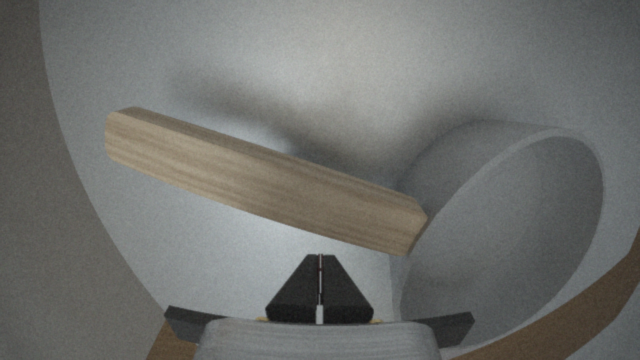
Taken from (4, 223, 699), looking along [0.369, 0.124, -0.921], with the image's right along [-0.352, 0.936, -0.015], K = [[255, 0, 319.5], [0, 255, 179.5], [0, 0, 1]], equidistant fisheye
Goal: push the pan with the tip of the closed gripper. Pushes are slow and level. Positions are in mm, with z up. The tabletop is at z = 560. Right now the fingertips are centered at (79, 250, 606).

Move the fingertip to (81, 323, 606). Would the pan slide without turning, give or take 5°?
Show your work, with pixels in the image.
The push goes from (320, 259) to (438, 289).
In the image, it goes mostly right.
The center of mass is at (482, 228). Projected to the push's height, it's at (500, 249).
The push's line passes below the center of mass.
Pushing right, below the center of mass, turns it counterclockwise.
Answer: No.

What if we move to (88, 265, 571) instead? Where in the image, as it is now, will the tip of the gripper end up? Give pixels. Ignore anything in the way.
(339, 238)

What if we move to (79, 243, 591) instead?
(309, 236)

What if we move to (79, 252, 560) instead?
(323, 212)

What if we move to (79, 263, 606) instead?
(346, 266)

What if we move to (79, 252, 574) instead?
(325, 224)

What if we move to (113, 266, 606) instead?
(325, 307)
